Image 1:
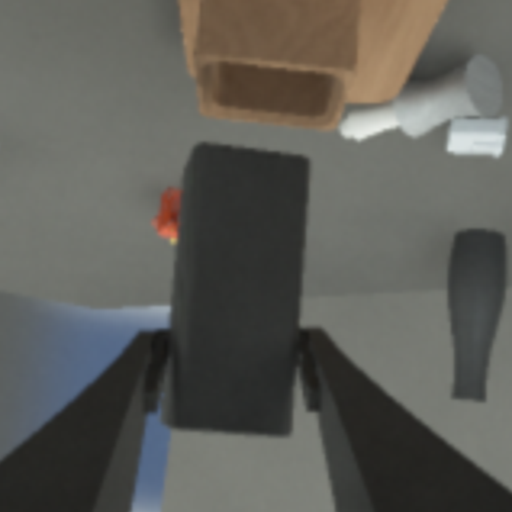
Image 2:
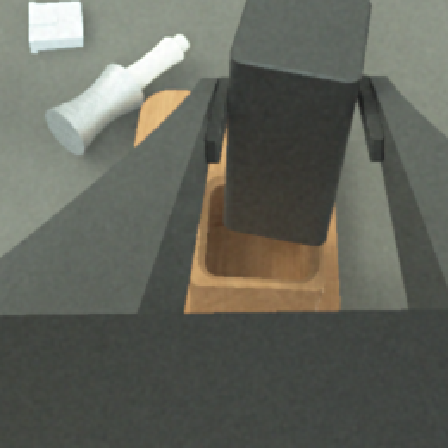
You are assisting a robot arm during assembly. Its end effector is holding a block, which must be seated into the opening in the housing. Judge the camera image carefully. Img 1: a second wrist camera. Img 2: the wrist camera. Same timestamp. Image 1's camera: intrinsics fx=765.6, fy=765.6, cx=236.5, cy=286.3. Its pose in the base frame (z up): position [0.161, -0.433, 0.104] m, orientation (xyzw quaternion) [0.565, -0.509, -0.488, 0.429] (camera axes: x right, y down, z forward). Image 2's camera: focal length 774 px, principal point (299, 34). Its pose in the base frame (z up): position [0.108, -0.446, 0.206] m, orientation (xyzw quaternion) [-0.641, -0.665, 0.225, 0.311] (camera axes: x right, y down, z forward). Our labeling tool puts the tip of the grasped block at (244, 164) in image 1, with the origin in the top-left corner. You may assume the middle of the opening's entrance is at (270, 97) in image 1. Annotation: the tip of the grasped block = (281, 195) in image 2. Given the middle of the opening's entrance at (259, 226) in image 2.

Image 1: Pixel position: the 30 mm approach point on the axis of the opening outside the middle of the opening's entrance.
(254, 236)

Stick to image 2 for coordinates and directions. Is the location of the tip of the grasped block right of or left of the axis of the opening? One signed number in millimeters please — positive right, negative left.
3.8

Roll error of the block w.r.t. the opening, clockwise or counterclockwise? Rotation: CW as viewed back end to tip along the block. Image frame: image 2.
Clockwise

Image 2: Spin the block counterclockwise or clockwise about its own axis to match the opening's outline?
Counterclockwise

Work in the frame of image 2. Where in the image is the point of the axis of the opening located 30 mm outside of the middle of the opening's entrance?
(272, 154)

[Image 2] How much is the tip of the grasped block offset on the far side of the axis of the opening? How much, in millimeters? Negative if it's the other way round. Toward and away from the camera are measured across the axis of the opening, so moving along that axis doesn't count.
-0.4

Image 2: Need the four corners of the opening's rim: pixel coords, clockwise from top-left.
(211, 180), (309, 185), (312, 277), (204, 272)

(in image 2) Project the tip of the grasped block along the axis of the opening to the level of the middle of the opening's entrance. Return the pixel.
(275, 231)

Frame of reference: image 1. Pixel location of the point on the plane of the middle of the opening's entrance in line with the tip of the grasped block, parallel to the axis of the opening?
(252, 93)

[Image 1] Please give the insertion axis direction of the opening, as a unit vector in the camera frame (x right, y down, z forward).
[0.11, -0.98, 0.16]

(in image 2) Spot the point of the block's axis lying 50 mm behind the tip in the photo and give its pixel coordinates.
(302, 40)

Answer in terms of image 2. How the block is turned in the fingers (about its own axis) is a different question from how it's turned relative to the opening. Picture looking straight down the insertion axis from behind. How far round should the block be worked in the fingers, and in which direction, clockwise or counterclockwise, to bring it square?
10° counterclockwise

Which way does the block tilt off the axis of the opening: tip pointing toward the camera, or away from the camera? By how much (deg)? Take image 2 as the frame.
Toward, 1°

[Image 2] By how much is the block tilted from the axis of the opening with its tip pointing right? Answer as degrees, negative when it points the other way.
2

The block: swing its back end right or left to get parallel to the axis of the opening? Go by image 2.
Right

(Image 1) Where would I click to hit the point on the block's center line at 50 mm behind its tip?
(224, 410)

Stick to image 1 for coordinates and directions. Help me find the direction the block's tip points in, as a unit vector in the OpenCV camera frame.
[0.08, -0.99, 0.13]

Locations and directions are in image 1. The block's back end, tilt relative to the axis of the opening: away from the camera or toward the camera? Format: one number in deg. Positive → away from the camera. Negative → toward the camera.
1

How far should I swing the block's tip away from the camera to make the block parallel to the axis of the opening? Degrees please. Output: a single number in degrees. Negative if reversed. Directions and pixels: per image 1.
1
